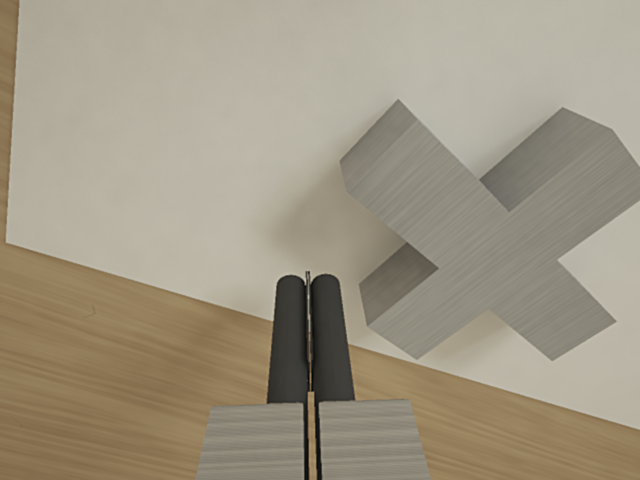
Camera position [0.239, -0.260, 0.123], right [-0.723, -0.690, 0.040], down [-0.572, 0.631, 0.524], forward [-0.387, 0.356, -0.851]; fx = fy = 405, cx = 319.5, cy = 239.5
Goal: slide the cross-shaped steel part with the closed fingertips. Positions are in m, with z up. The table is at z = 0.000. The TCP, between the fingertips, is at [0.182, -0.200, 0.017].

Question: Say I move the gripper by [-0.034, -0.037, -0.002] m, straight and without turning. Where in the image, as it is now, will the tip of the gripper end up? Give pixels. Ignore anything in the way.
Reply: [459, 269]

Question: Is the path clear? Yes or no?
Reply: No
